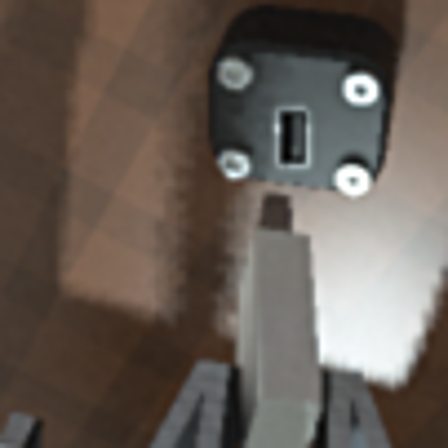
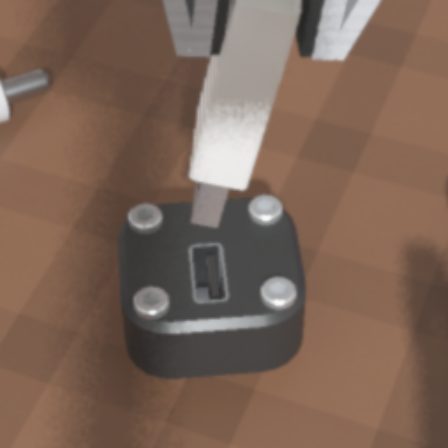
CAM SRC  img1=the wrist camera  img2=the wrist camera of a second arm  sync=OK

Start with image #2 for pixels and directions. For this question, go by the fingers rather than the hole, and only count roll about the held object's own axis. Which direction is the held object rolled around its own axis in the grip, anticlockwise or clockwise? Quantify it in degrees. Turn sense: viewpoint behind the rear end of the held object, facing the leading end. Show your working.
Across its leading end, its midline runs from [193, 197] to [220, 202]
Square in the fingers, that would run from [193, 199] to [220, 200]
So it's rolled about 10° clockwise
=> 10° clockwise

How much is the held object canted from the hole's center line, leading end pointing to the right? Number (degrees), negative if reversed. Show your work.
Leading end at [207, 199]
30 mm back along its center line: [245, 64]
If it were straight, that would be at [203, 61]
The difference has a component of 41.3 px to the right
At about 6.73 px/mm, that's 41.3 / 6.73 = 6.1 mm
Its rear end leans asin(6.1 / 30) = 12° that way, so its leading end points to the left
=> -12

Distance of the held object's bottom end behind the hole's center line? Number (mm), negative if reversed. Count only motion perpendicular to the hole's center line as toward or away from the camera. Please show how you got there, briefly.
Image #2: leading end at [207, 199], hole at [208, 272]
Image #1: leading end at [271, 219], hole at [292, 138]
Let g be the gap along the axis, d the offset away from image #2's camera, and s the offset to the right in image #2
s ≈ 0.1 mm
In image #2 it looks 12.1 mm out along the axis: 0.64 g + 0.77 d = 12.1
In image #1 it looks 14.3 mm out along the axis: 0.59 g - 0.8 d - 0.1 s = 14.3
Solving: g = 21.4 mm, d = -2.1 mm
=> -2.1

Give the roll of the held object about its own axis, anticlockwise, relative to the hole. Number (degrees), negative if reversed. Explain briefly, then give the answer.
Across its leading end, its midline runs from [193, 197] to [220, 202]
Matched to the hole, that would run from [193, 199] to [220, 200]
So it's rolled about 10° clockwise
=> -10

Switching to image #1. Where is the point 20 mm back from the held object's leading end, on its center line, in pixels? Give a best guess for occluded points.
[274, 302]

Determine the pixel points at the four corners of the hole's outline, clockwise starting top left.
[279, 108], [307, 111], [305, 167], [277, 164]

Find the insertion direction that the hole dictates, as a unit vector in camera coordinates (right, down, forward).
[0.17, -0.67, 0.72]

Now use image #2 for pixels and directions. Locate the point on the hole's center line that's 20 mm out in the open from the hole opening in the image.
[206, 196]

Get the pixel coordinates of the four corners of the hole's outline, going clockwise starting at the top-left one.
[191, 247], [219, 245], [226, 299], [196, 301]

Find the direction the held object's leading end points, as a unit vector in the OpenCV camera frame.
[-0.19, 0.63, 0.75]

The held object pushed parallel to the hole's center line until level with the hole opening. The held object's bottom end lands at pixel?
[209, 281]

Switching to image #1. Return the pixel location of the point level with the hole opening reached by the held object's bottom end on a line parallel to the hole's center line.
[291, 147]
